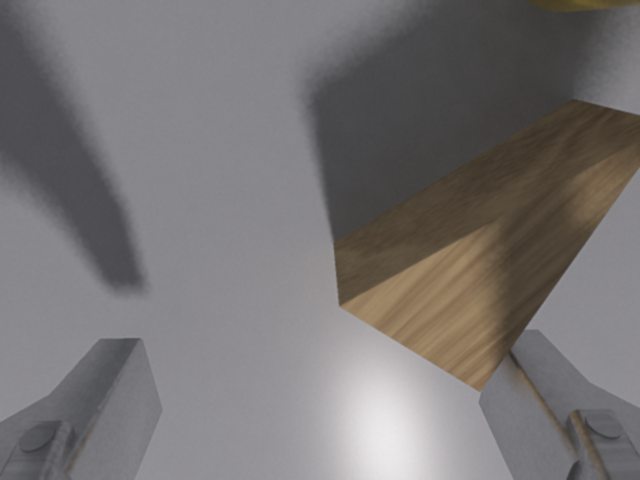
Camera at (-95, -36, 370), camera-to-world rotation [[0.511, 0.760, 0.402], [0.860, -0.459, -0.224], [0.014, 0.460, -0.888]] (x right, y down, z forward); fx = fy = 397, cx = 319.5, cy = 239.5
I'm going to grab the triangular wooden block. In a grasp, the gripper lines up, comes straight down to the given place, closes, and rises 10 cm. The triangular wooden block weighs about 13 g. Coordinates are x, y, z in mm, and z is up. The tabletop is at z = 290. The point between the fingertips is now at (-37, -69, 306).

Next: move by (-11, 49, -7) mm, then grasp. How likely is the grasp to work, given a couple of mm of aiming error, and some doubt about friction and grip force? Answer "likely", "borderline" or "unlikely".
likely
